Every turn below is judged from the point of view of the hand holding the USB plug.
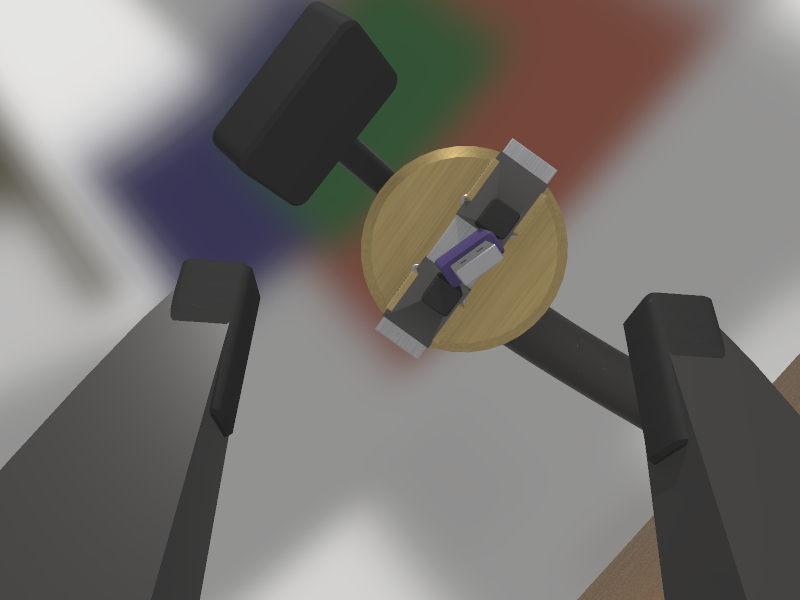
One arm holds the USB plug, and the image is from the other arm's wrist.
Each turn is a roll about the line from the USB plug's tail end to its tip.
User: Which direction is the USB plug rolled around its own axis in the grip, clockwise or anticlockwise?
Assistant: Anticlockwise
